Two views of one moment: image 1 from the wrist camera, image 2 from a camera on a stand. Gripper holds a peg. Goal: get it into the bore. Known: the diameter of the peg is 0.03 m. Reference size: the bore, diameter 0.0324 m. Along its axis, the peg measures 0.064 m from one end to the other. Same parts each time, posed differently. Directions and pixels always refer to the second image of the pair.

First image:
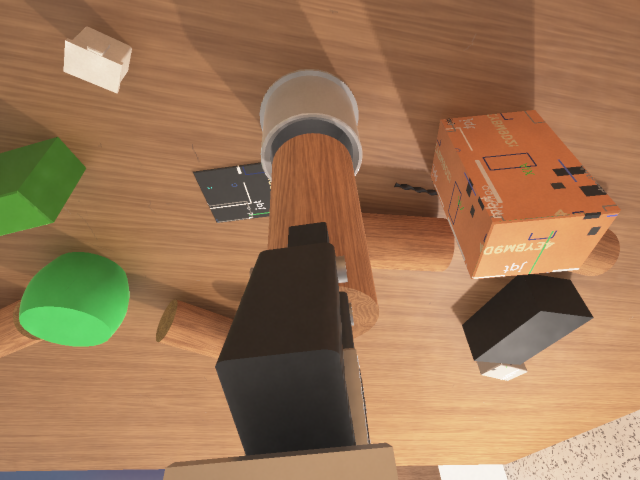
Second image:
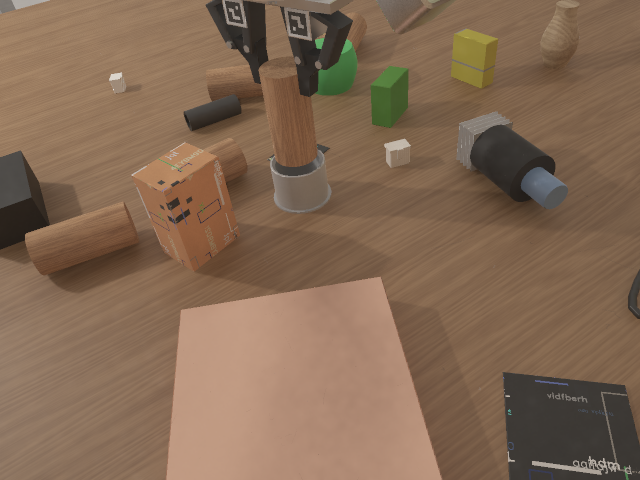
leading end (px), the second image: (296, 154)
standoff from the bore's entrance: 5 mm

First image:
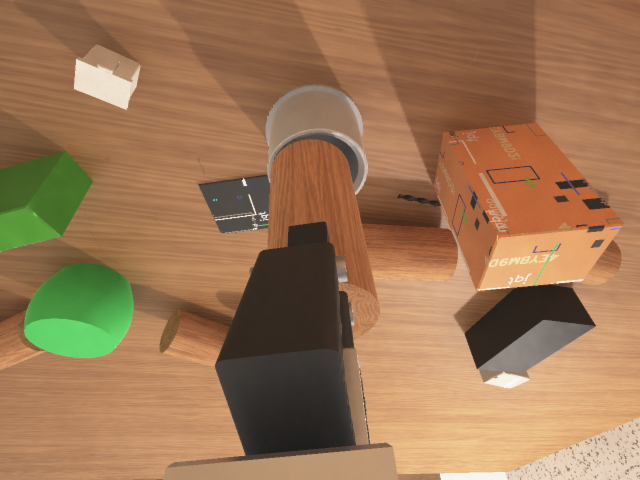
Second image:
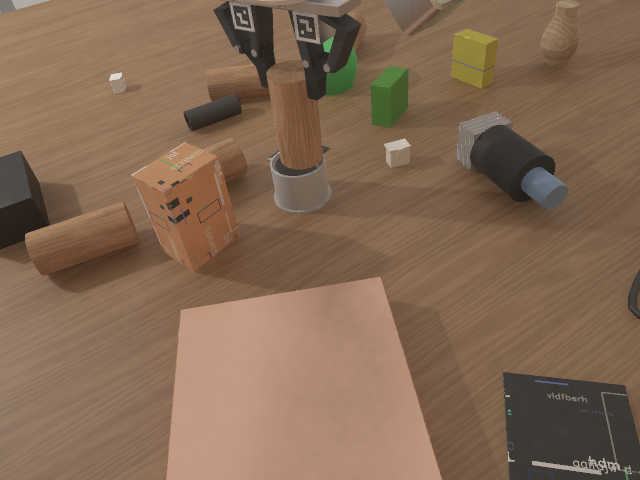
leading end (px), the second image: (301, 156)
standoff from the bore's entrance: 3 mm

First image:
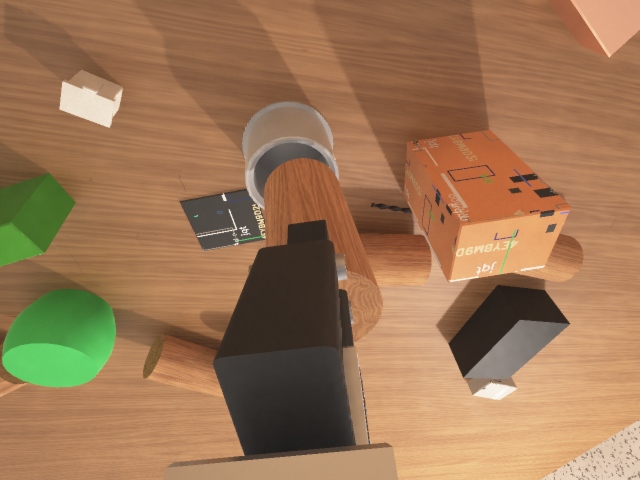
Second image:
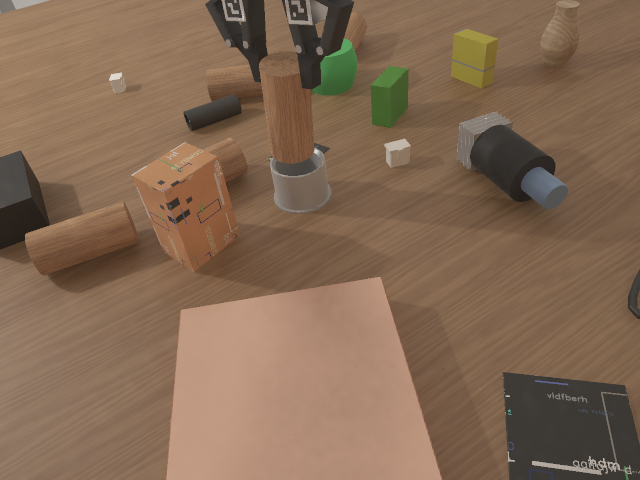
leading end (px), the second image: (292, 149)
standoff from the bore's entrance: 11 mm

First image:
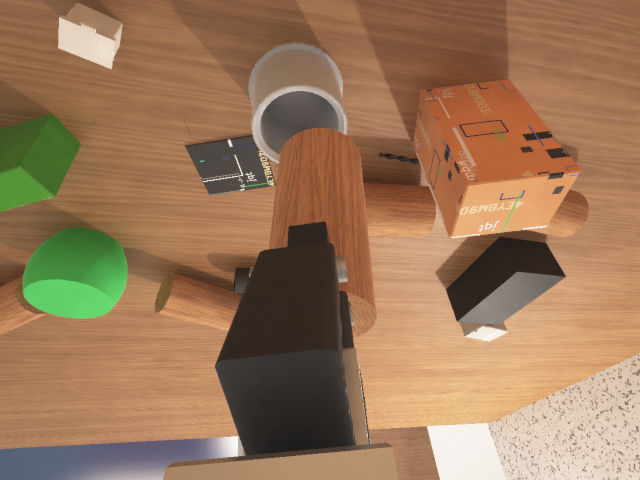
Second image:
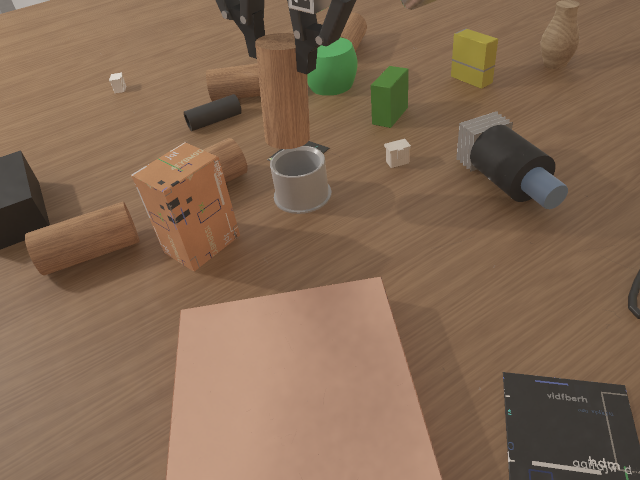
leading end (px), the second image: (287, 138)
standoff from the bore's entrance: 22 mm
